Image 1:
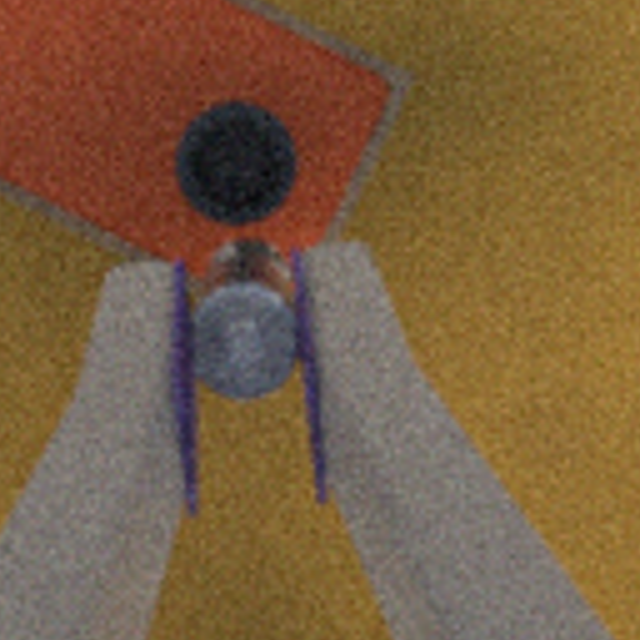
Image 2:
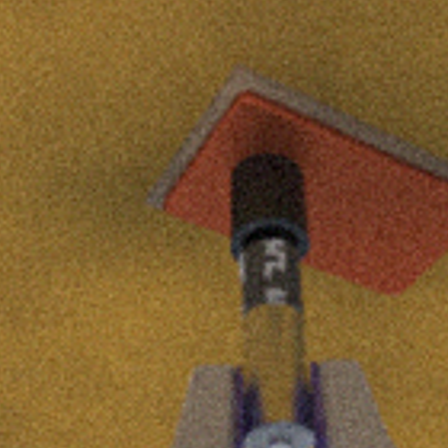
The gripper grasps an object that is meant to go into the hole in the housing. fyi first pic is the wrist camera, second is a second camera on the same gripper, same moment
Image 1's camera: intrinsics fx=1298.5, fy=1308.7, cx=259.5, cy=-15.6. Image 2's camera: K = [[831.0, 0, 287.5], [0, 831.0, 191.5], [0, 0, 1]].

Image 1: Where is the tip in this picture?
(248,282)

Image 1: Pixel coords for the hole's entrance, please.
(236,163)

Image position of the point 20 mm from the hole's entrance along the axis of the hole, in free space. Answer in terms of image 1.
(234,166)

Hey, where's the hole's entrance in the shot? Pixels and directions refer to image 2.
(270,246)

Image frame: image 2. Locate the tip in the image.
(269,259)

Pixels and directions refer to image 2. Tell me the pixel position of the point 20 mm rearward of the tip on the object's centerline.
(273,323)

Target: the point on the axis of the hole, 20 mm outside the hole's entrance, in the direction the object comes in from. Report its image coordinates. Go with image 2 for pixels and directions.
(272,303)

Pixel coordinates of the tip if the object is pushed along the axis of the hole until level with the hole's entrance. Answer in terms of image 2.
(267,198)

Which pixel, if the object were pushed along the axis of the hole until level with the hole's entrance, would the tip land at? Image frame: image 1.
(249,269)

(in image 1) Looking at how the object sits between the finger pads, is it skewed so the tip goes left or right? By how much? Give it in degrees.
0.4° right

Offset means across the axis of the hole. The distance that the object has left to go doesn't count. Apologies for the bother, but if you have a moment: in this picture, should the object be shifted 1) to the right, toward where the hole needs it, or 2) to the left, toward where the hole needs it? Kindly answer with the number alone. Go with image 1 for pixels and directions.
2

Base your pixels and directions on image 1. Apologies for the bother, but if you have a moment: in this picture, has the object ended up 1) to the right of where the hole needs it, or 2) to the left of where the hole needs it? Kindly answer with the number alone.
1

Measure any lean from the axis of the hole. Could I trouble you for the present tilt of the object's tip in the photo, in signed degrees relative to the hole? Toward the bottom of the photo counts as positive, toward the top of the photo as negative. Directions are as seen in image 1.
-2.1°

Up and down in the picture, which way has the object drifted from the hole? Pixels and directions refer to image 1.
Down

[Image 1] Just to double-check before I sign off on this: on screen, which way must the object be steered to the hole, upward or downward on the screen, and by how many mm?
Upward, 18.8 mm
